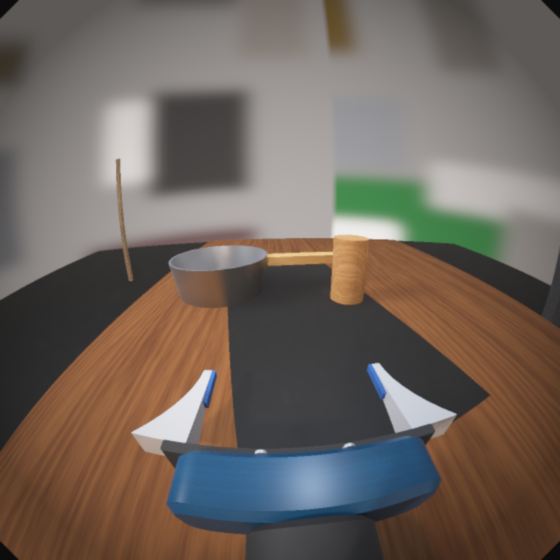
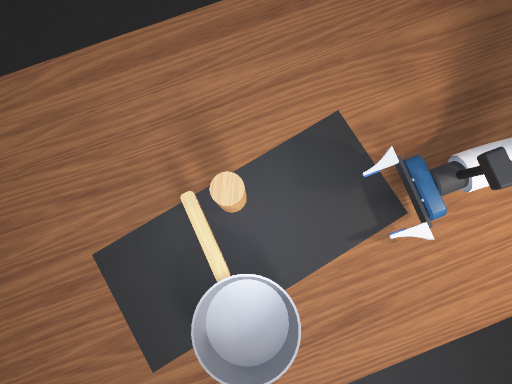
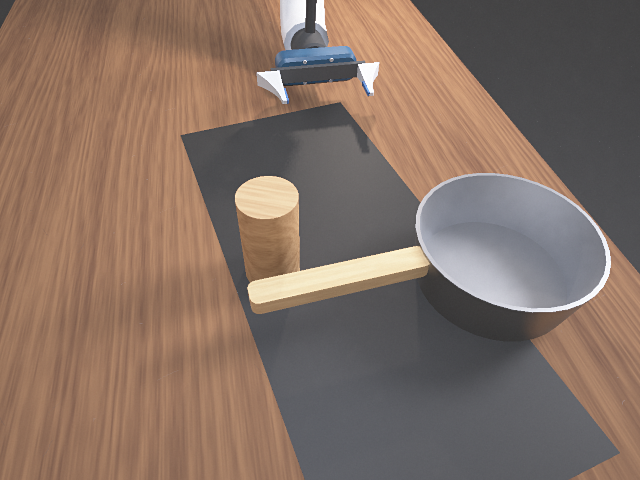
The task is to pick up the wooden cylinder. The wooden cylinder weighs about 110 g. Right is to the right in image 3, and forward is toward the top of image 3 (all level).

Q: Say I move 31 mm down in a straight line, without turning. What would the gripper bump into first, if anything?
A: The table
